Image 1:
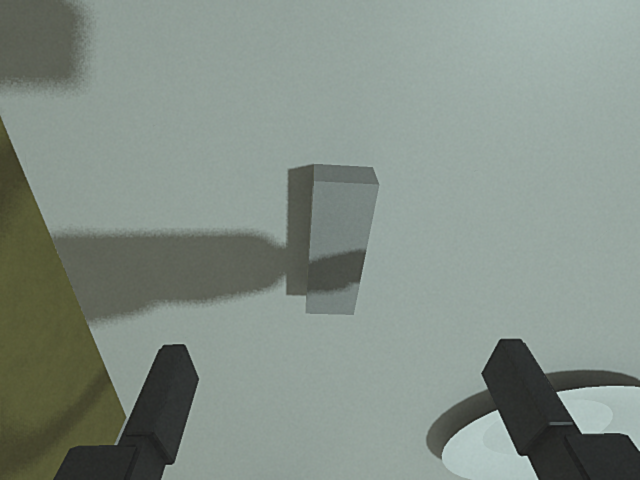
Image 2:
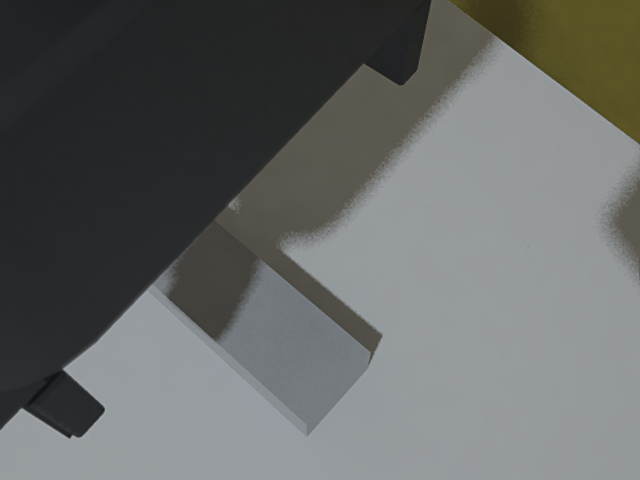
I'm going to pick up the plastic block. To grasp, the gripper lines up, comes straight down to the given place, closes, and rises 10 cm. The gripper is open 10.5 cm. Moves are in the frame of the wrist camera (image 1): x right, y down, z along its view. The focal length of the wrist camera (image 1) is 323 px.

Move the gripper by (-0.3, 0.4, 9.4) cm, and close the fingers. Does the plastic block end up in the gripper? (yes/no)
no

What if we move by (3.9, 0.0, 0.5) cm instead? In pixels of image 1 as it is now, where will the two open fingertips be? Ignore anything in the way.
(304, 357) and (586, 352)

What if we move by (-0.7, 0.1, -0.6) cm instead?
(165, 371) and (477, 365)

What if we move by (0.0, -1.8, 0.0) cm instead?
(193, 311) and (488, 306)
